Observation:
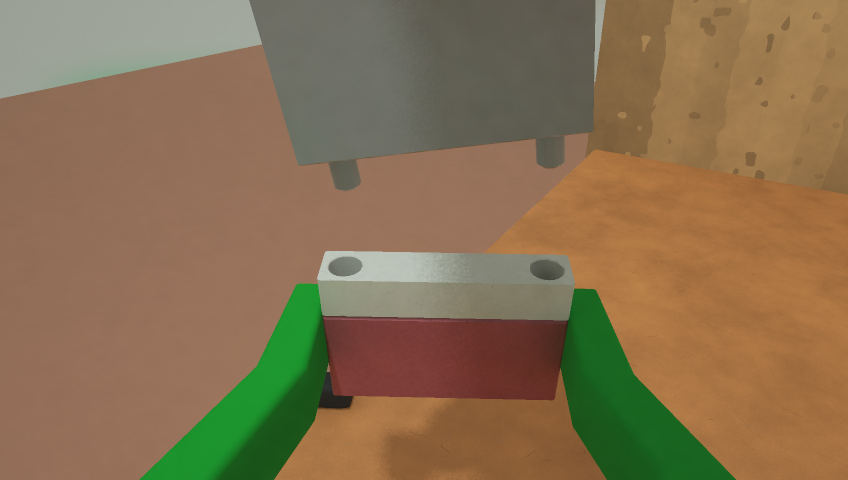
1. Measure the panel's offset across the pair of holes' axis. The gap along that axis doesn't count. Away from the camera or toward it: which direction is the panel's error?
Away from the camera.

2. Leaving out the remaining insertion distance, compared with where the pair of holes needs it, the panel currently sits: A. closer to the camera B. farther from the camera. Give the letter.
B

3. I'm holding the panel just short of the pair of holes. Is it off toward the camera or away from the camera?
It's off away from the camera.

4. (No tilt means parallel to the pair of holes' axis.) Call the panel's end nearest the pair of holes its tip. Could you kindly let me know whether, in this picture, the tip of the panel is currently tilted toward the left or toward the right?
The tip is tilted toward the right.

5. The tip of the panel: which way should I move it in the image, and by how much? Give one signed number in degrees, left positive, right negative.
7.8°
